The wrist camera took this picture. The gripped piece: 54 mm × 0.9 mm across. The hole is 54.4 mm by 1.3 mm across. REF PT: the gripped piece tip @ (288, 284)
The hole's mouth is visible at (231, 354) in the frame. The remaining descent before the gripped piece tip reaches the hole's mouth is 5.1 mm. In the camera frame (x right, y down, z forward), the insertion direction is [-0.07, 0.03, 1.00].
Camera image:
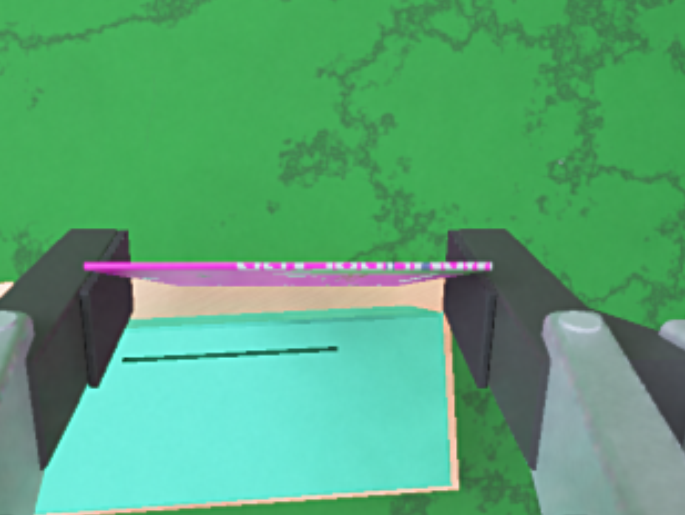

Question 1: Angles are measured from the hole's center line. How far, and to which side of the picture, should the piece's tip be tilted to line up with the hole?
4° to the left
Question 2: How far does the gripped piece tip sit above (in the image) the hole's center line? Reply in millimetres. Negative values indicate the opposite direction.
+17.8
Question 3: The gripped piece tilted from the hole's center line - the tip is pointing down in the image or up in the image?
Down
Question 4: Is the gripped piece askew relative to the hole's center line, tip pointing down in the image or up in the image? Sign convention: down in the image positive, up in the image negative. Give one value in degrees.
+3
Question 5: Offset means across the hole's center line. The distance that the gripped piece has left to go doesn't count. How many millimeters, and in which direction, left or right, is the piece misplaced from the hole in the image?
14.1 mm, right
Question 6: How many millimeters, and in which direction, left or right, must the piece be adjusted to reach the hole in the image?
14.1 mm, left
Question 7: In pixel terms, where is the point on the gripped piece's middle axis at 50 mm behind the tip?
(288, 276)
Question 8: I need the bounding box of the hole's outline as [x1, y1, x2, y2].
[126, 346, 334, 362]
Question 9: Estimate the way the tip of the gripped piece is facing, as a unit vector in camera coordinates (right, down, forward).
[0.00, 0.09, 1.00]
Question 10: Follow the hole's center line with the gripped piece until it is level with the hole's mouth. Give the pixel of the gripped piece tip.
(286, 283)
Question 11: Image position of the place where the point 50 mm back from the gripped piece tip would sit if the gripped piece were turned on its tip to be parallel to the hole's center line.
(308, 291)
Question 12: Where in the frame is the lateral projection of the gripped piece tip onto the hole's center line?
(231, 357)
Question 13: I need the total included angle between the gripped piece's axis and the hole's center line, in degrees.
5 degrees
